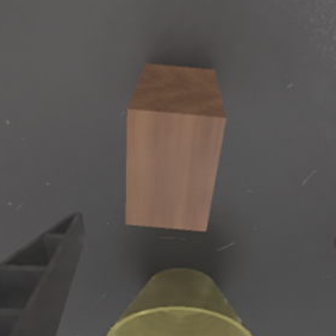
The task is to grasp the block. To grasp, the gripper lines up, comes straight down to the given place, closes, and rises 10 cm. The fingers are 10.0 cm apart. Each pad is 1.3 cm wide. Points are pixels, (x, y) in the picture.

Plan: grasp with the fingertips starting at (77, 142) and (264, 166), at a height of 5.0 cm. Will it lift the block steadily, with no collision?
Yes.
